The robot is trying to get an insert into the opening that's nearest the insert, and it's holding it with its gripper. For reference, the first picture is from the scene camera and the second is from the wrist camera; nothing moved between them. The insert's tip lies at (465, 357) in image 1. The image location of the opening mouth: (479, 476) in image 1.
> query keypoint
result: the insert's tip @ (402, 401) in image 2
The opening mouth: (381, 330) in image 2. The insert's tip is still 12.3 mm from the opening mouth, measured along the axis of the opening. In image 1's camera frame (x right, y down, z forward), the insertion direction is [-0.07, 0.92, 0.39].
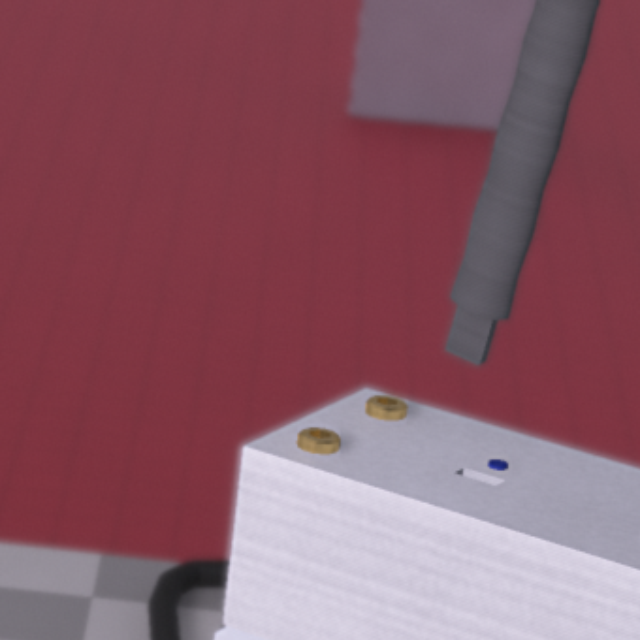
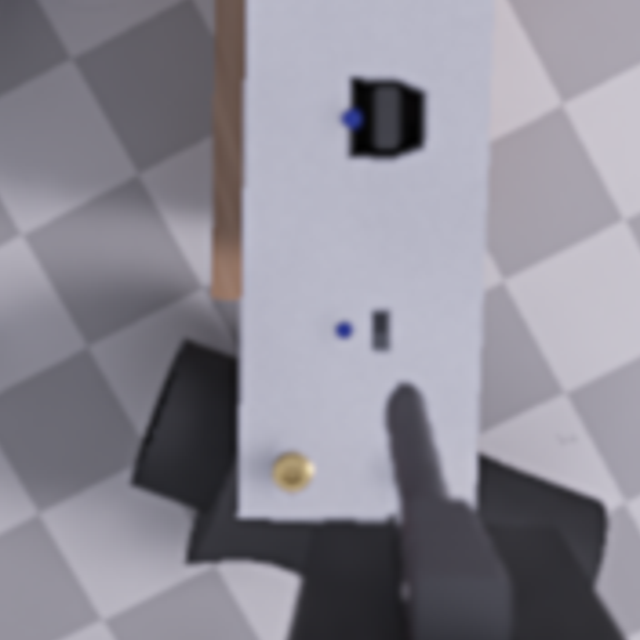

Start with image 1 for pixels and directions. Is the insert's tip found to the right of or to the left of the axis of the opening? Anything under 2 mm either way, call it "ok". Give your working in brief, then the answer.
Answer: Tip at (465, 357), opening at (479, 476)
Gap along the axis ≈ 12.3 mm
Pushed straight in, it lands at (448, 474)
Its miss has a component of 30.8 px left
Scale that way ≈ 10.26 px/mm
Offset = 30.8 / 10.26 = 3.0 mm
=> left
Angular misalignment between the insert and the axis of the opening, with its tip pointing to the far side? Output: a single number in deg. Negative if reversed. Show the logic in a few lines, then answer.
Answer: If it were straight, the insert would be seen about 71° from end-on
It's seen about 68° from end-on
Its rear end leans 71 - 68 = 3° to the near side, so its tip points to the far side
=> 3
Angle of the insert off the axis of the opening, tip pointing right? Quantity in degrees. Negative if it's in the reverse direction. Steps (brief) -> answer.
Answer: Tip at (465, 357)
30 mm back along its center line: (548, 70)
If it were straight, that would be at (506, 56)
The difference has a component of 43.3 px right
At about 10.82 px/mm, that's 43.3 / 10.82 = 4.0 mm
Its rear end leans asin(4.0 / 30) = 8° that way, so its tip points left
=> -8
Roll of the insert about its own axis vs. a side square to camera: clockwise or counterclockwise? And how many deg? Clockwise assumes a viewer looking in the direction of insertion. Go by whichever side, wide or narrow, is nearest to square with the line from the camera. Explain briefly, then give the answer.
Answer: Across its tip, its midline runs from (447, 349) to (482, 365)
Square to the camera, that would run from (444, 351) to (485, 362)
So it's rolled about 23° clockwise
=> clockwise, 23°
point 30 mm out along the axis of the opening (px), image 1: (521, 184)
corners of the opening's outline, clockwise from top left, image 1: (454, 472), (463, 467), (505, 480), (495, 485)
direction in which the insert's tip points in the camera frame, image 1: [-0.18, 0.87, 0.47]
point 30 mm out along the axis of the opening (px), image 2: (392, 455)
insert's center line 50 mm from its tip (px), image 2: (442, 587)
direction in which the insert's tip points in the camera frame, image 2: [0.03, -0.02, 1.00]
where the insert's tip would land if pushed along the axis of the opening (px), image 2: (397, 354)
